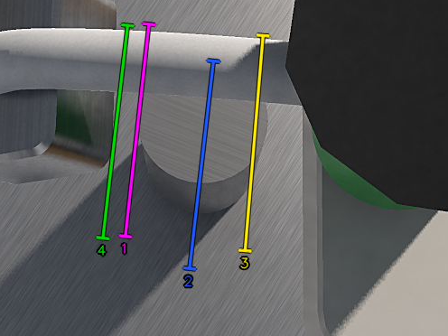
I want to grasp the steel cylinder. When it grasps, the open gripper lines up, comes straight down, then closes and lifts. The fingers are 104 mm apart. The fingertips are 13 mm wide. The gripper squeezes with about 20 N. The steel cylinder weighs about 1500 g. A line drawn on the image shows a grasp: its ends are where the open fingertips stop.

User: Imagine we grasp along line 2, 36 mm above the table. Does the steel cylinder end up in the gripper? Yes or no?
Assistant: Yes
